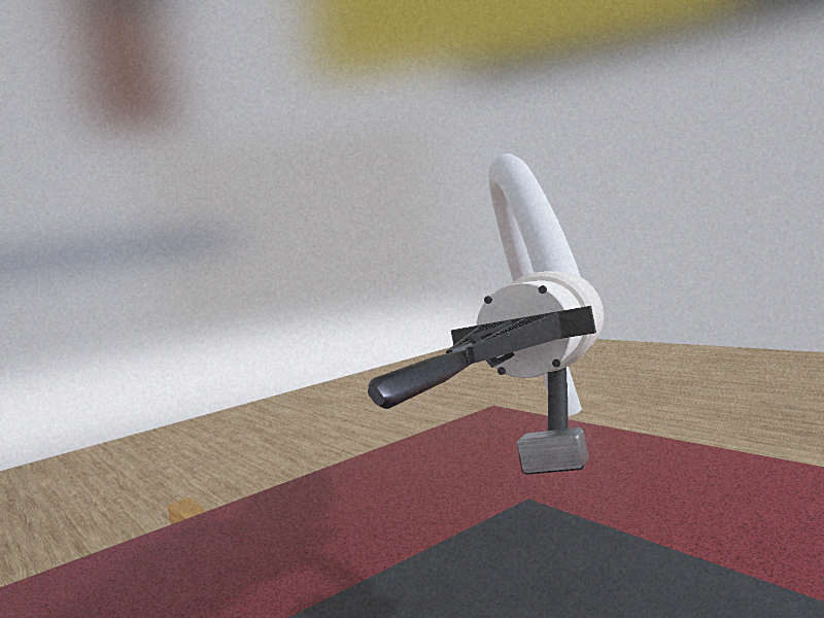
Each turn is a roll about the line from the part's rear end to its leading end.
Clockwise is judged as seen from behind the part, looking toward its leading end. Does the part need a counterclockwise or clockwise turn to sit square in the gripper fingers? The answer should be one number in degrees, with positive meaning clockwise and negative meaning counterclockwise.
-30
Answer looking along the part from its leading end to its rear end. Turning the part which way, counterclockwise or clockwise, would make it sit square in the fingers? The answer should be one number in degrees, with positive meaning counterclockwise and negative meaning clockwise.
-30
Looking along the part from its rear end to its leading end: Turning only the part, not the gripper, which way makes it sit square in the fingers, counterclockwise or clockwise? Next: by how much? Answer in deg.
Counterclockwise, 30°
